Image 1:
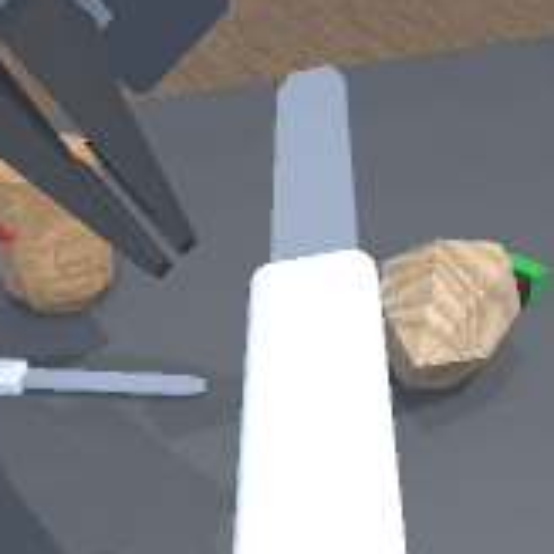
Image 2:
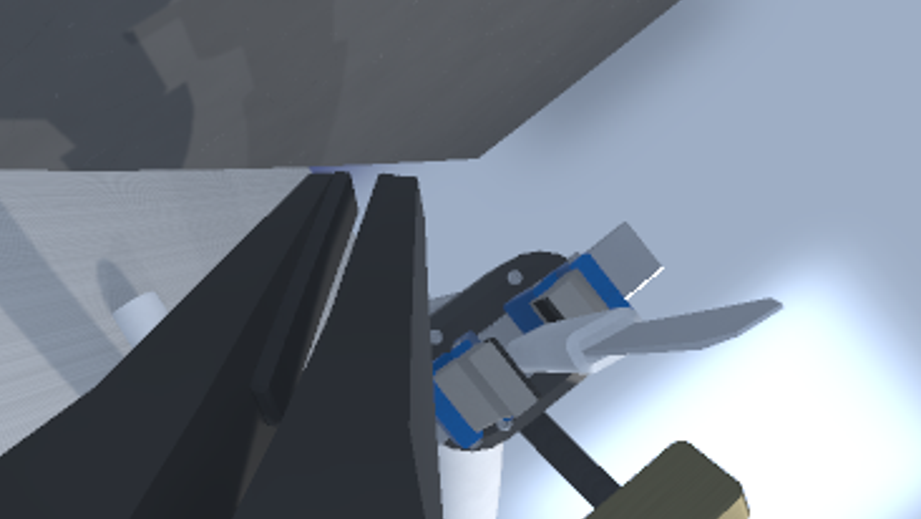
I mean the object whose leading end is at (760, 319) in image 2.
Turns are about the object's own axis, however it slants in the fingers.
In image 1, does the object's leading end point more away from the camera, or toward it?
Away
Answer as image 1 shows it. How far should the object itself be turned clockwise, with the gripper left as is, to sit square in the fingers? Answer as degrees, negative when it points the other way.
+11
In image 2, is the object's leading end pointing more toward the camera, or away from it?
Toward
